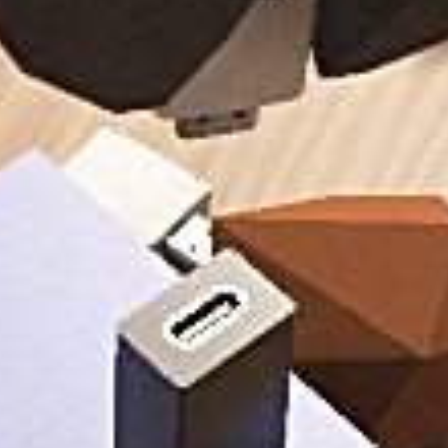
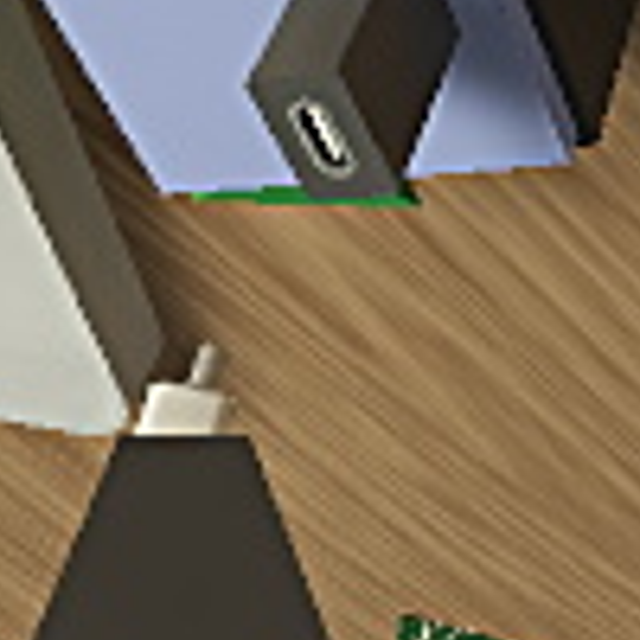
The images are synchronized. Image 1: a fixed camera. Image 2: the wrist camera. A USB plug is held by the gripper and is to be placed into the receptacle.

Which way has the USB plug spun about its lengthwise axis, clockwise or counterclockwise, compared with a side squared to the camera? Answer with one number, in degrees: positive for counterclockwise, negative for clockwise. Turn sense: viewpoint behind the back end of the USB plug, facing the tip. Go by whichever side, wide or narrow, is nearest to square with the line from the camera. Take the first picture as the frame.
20
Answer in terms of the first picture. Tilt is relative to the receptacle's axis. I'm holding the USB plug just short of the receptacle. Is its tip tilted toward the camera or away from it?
Away from the camera.
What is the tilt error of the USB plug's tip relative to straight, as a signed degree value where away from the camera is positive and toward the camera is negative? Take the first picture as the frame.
+6°
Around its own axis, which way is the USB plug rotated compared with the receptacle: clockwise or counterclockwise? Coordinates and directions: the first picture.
clockwise
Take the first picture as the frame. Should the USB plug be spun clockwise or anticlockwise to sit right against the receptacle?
anticlockwise
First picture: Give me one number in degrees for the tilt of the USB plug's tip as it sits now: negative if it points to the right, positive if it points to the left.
+3°
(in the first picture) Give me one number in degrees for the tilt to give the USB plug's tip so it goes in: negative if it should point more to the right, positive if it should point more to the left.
-3°
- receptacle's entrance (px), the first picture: (205, 316)
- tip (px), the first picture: (215, 126)
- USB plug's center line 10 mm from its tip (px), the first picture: (223, 65)
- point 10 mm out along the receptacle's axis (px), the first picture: (208, 254)
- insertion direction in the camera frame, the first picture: [0.02, 0.75, 0.67]
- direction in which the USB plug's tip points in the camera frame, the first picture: [-0.02, 0.67, 0.74]
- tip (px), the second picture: (214, 370)
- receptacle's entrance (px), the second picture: (322, 139)
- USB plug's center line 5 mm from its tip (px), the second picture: (200, 416)
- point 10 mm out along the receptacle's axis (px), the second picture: (288, 212)
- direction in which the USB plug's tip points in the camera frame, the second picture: [0.25, -0.63, 0.74]
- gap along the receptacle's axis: 29.4 mm
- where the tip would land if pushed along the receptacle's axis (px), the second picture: (323, 137)
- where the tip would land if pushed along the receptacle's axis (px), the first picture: (207, 316)
